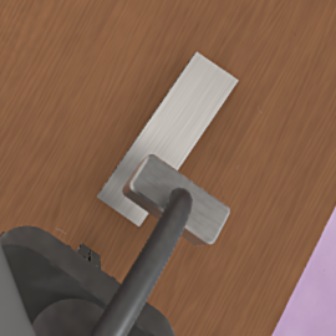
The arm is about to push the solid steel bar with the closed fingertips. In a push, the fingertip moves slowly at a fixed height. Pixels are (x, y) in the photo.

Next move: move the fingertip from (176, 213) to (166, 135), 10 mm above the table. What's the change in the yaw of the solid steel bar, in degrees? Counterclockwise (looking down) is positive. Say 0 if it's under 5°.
-9
